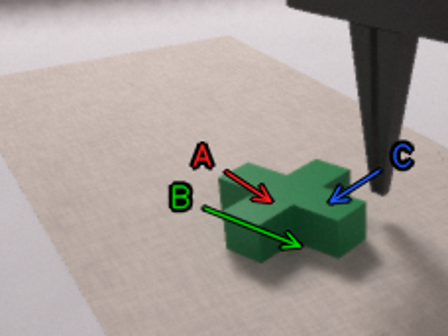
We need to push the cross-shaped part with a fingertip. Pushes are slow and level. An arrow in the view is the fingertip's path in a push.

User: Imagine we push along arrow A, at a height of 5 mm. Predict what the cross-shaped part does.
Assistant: It slides along with almost no turn.
